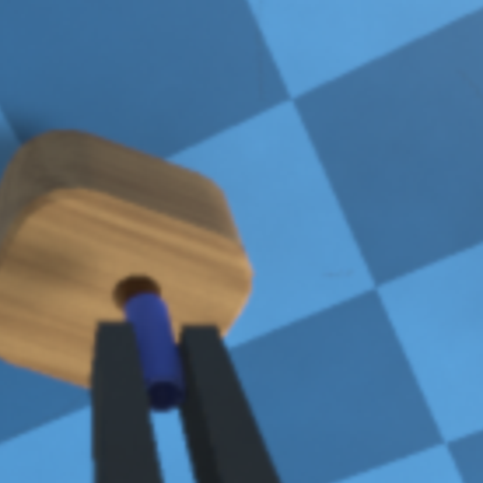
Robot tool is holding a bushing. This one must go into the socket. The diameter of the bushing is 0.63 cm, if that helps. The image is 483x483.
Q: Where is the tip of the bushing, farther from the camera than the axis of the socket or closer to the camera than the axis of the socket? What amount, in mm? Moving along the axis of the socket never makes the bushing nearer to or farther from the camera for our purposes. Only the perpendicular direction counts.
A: 3 mm closer

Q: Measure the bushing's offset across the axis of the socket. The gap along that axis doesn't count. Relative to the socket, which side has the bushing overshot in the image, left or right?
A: Right

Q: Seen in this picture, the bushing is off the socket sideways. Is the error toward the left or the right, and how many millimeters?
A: Toward the right, 1 mm
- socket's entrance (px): x=136, y=294
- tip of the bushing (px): x=145, y=312
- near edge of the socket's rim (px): x=132, y=274
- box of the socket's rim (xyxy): [111, 274, 160, 314]
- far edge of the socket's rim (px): x=140, y=314
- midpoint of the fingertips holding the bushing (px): x=152, y=352
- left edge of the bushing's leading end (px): x=123, y=316
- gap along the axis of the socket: 10 mm
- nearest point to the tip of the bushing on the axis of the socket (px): x=143, y=331
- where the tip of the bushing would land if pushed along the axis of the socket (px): x=138, y=275
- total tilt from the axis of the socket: 0°
